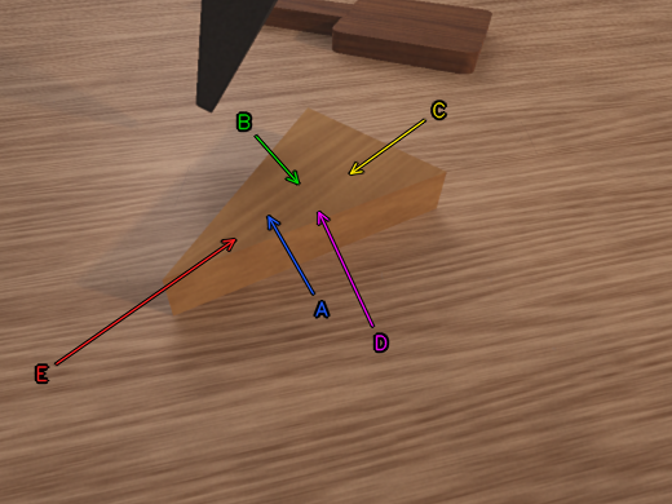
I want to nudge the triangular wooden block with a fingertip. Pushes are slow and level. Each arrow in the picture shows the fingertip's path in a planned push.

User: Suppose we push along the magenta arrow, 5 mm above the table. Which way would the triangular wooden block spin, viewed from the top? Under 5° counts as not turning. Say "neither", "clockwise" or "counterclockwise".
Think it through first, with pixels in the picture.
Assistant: The push goes from (372, 326) to (319, 212).
In the picture, it goes mostly up.
The center of mass is at (314, 194). Projected to the push's height, it's at (314, 203).
The push's line passes through the center of mass.
Pushing up, through the center of mass, slides it with almost no turn.
Answer: neither
